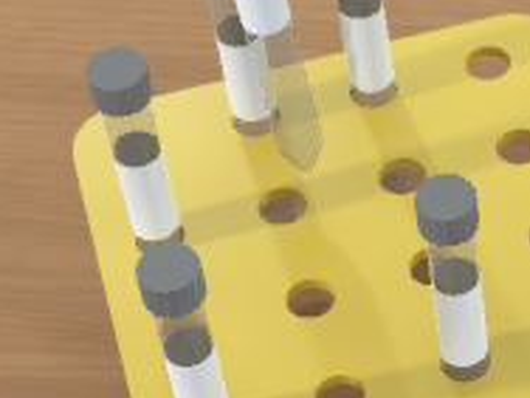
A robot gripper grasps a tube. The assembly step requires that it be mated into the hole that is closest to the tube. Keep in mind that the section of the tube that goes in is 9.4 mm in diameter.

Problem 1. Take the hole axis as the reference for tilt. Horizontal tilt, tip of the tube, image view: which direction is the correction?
Left
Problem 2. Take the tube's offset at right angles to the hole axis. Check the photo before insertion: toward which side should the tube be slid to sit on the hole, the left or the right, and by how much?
The left, 6.5 mm
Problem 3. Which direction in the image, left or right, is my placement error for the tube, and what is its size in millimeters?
Right, 6.5 mm
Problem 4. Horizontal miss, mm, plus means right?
6.5 mm
